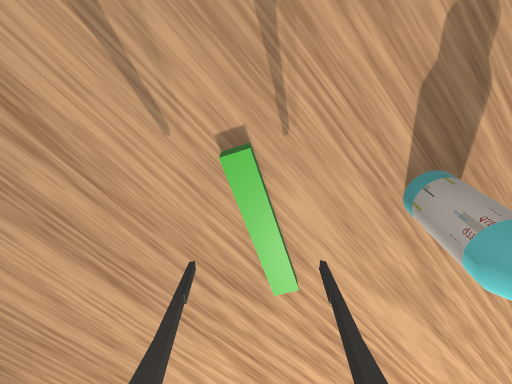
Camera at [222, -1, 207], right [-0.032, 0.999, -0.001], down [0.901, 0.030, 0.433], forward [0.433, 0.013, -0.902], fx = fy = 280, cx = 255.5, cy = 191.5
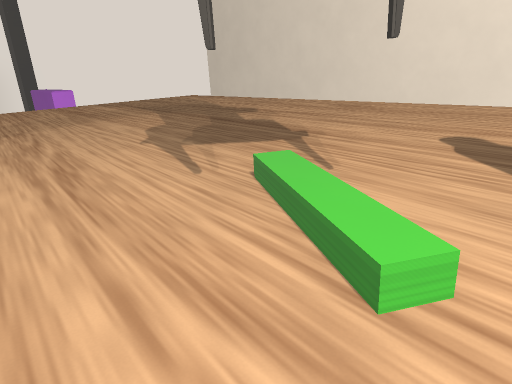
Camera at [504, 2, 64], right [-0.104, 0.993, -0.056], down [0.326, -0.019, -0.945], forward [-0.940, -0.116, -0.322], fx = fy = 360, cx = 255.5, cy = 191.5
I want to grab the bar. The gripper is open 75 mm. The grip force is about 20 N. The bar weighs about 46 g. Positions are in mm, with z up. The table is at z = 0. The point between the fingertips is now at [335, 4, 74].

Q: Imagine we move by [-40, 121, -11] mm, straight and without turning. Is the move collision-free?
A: No

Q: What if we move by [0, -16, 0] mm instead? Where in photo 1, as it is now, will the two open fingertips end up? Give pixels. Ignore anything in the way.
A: [168, 264] and [292, 263]

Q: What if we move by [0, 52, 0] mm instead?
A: [280, 267] and [404, 266]

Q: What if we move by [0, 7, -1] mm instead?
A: [208, 263] and [330, 263]
